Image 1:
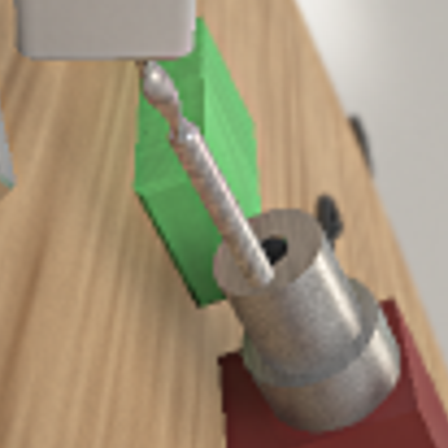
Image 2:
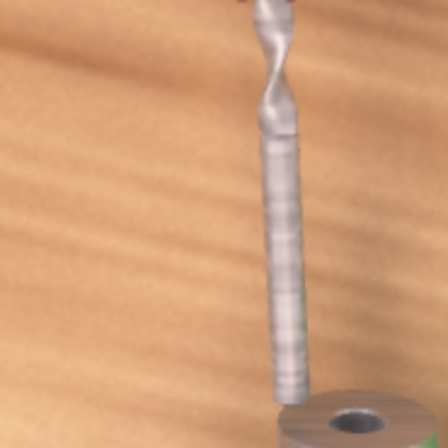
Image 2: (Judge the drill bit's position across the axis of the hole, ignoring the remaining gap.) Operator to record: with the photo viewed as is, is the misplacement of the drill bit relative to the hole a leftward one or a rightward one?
Leftward
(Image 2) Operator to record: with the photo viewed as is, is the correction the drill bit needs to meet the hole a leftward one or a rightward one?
Rightward
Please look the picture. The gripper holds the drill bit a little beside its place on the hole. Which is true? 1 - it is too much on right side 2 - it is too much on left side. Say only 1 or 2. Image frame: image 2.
2
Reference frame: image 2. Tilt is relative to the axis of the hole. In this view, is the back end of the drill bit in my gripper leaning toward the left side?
Yes
